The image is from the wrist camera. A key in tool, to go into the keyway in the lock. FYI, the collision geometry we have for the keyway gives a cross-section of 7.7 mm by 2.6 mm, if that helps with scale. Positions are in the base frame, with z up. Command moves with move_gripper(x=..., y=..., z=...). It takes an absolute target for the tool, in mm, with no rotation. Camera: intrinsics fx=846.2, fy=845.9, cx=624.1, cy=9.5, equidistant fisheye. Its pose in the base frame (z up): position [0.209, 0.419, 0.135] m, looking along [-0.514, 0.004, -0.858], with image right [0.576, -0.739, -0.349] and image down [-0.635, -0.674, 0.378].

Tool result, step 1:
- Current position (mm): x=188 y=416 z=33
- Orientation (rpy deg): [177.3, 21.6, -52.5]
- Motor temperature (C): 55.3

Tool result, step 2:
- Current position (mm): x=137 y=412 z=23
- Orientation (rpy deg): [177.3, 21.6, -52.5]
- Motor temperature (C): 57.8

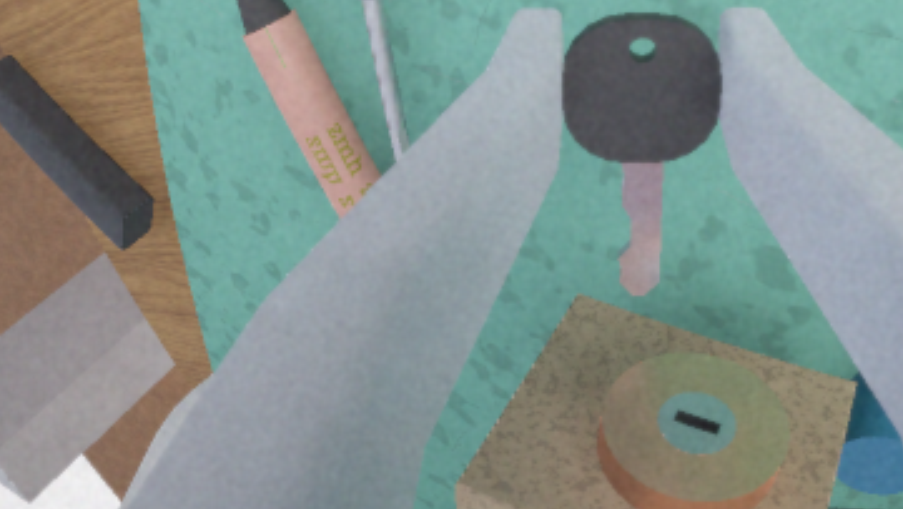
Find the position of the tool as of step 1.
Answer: x=188 y=416 z=33
